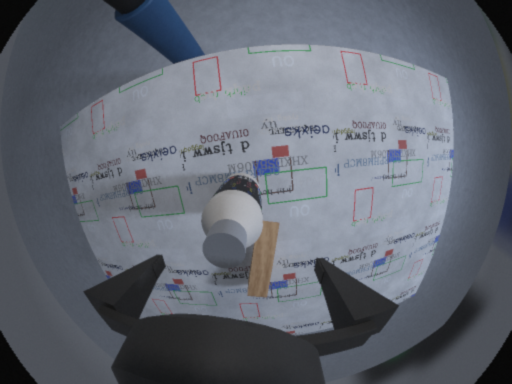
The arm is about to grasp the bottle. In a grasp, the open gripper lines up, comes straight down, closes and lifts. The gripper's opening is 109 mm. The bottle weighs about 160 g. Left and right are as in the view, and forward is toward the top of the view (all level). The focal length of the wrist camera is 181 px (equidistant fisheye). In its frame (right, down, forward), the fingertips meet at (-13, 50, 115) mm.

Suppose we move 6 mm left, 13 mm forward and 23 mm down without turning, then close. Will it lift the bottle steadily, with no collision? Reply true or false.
true

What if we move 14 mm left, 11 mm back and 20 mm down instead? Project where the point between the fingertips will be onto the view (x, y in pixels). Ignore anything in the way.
(222, 260)

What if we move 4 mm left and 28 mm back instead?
(232, 292)

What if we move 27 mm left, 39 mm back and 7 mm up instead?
(204, 305)

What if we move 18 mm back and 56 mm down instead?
(242, 243)

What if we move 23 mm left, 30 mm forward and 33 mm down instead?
(210, 207)

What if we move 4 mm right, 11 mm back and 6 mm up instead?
(242, 283)

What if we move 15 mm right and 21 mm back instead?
(258, 287)
